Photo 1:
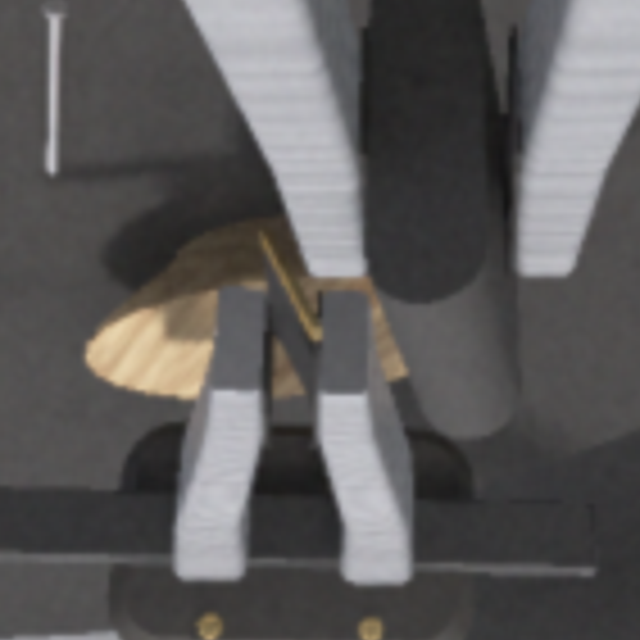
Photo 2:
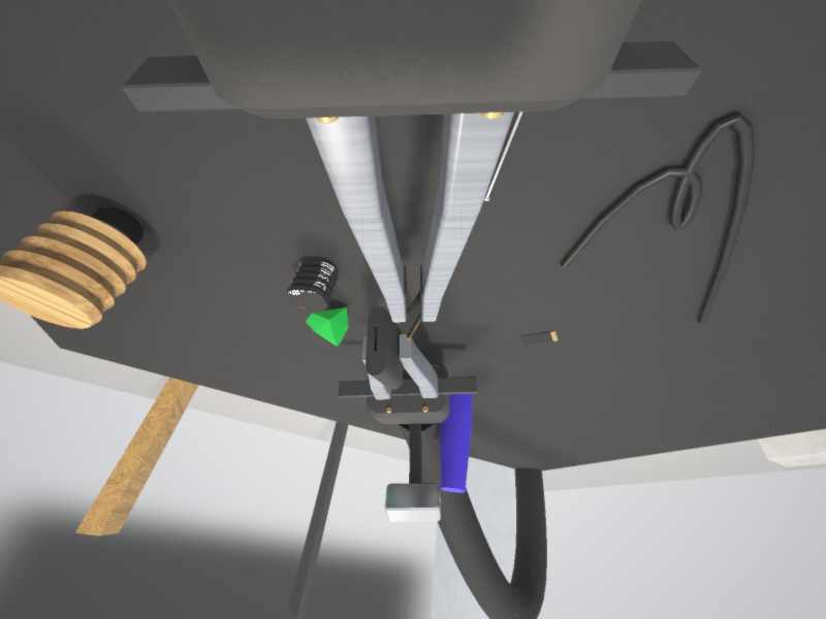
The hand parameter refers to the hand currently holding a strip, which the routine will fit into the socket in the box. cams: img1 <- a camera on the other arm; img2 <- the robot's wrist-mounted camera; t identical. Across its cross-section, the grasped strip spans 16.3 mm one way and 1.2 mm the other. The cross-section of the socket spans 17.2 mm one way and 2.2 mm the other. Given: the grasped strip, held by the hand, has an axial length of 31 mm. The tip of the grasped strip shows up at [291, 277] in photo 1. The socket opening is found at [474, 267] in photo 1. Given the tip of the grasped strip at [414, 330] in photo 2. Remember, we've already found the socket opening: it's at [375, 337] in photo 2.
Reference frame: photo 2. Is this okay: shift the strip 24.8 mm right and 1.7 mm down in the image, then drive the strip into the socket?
Not yet. That move goes the wrong way. Swing the strip's tail end 13.2° left and 3.9° down in the image, pivoting on its tip. Roll it 27.4° counterclockwise, as seen from its tail end. Shift the strip 24.8 mm left and 1.7 mm down in the image. Then push it straight in.
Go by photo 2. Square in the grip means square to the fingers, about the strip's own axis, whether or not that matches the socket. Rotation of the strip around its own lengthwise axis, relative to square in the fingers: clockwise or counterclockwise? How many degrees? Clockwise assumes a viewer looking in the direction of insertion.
clockwise, 28.3°
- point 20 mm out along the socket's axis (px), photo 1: [491, 334]
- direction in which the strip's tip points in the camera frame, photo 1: [0.09, -0.45, -0.89]
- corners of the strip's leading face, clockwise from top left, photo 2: [419, 318], [421, 319], [408, 341], [406, 340]
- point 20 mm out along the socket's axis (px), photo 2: [363, 324]
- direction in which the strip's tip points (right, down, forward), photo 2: [0.02, 0.52, 0.86]
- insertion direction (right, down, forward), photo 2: [0.25, 0.44, 0.86]
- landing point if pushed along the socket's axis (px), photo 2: [414, 331]
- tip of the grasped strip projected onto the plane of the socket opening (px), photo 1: [288, 272]
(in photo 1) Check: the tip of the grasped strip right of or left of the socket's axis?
left
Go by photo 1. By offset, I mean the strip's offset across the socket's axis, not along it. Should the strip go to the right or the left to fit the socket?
It should go to the right.
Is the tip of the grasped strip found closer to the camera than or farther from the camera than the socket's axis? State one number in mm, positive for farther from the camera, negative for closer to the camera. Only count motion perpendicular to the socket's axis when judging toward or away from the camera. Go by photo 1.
9.5
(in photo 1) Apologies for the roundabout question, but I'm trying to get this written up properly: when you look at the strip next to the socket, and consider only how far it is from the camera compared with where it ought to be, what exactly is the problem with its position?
It's too far from the camera
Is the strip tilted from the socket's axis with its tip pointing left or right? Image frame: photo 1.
right
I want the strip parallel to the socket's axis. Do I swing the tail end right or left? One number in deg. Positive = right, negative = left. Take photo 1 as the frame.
11.2
